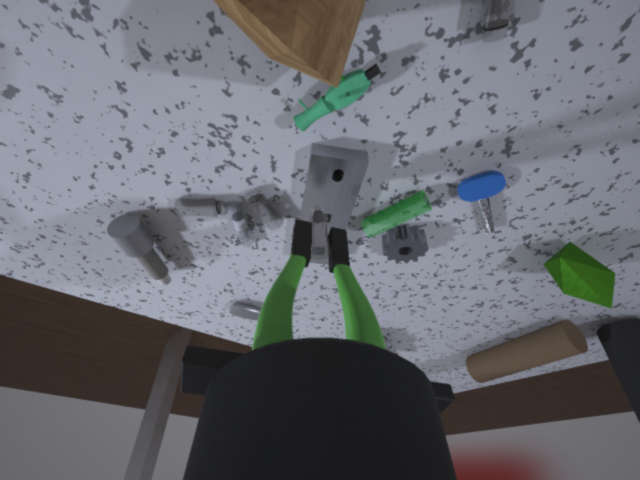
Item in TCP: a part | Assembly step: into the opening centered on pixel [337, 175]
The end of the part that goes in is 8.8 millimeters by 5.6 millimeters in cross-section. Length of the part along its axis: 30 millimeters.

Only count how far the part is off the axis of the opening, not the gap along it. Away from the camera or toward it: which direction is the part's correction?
Toward the camera.
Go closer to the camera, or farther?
Closer.
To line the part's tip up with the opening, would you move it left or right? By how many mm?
10.7 mm right
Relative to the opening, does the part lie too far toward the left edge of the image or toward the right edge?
It lies too far toward the left edge.
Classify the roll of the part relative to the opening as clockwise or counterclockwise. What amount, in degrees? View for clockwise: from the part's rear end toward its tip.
2 degrees counterclockwise
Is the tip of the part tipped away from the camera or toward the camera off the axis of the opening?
Away
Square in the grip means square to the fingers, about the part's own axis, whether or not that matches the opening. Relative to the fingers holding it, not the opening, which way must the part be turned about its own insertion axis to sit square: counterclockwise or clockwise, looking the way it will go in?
Clockwise
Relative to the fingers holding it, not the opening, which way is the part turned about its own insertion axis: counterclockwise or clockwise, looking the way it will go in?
Counterclockwise
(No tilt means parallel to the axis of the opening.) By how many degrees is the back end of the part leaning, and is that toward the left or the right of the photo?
5°, toward the right.
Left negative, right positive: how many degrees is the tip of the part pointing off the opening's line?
-5°
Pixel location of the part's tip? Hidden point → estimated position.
[317, 210]
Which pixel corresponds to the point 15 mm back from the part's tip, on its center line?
[318, 230]
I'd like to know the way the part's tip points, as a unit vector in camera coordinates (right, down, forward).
[-0.05, -0.74, 0.67]
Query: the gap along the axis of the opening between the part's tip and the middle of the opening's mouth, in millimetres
11.7
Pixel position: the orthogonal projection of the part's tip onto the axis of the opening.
[338, 190]
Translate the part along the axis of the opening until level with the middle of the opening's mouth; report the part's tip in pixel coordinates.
[318, 195]
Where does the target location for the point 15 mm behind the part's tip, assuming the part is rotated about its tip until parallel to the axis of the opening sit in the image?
[316, 232]
